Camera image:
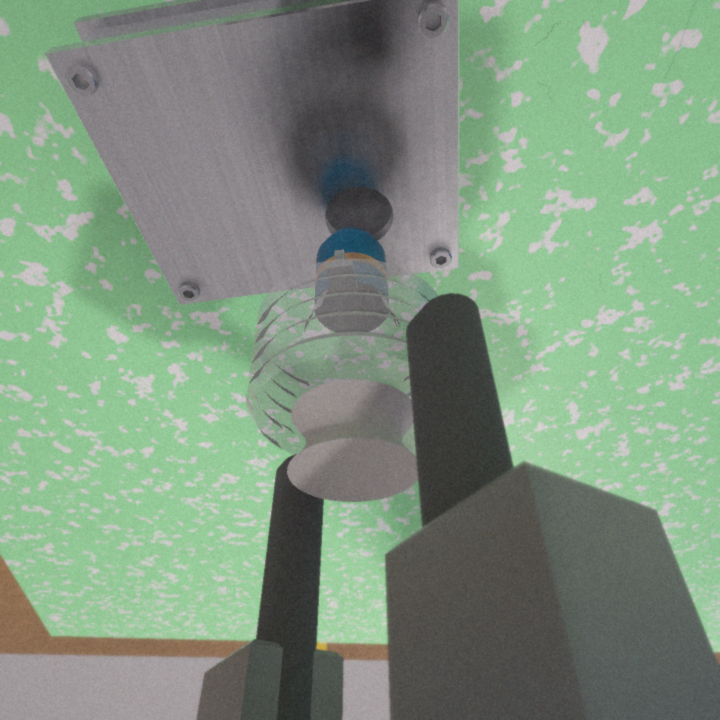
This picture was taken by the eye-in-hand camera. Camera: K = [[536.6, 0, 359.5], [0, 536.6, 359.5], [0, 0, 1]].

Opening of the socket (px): [359, 217]
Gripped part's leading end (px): [350, 247]
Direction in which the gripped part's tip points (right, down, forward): [-0.02, -0.77, 0.63]
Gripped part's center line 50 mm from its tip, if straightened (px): [357, 404]
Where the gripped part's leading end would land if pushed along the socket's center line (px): [349, 225]
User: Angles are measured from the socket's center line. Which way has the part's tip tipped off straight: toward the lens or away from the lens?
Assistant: Toward the lens, by 2°.
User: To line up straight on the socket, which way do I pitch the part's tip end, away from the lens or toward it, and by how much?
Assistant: Away from the lens, 2°
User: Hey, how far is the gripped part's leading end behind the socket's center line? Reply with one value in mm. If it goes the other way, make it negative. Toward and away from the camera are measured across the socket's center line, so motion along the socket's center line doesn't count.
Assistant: +2
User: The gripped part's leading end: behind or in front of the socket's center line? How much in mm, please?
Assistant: Behind, 2 mm
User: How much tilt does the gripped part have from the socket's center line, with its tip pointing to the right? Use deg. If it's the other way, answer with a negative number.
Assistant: +1
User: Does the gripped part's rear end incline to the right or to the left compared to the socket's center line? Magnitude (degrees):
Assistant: Left, 1°
